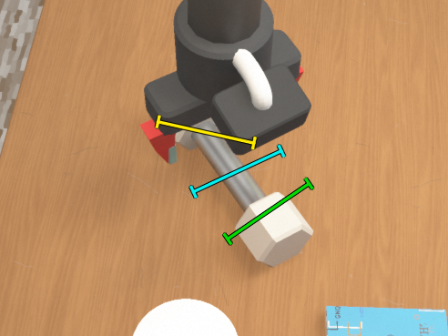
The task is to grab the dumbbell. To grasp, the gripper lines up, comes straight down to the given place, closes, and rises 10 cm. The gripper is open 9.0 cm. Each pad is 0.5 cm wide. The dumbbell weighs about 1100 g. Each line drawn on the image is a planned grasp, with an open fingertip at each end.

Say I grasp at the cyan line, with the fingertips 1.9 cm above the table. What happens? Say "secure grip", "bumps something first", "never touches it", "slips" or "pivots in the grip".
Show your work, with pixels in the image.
Open fingertips: [193, 191] and [281, 150]
Way in: clear.
The fingers overlap it by 1.8 cm from their tips.
Width at the pads: 2.3 cm
Once gripped, the pads press on it head-on.
Weight: about 1100 g
Center of mass: [231, 170], 0.1 cm horizontally from the middle of where it's gripped
The pads can hold that.
Answer: secure grip
